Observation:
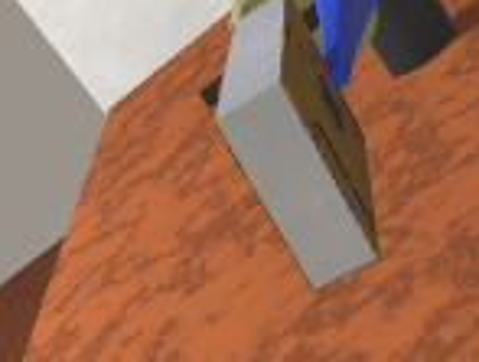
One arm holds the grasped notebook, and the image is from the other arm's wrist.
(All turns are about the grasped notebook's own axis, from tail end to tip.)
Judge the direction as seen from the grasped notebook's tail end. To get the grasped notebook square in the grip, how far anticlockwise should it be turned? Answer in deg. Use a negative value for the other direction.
-5
